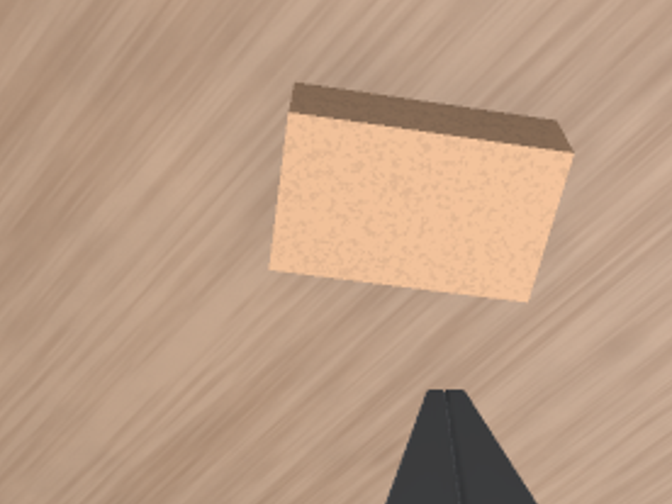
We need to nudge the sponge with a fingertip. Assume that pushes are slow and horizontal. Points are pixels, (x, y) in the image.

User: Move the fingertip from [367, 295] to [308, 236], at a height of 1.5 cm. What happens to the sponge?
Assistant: It slides, and turns clockwise by about 15° (seen from above).
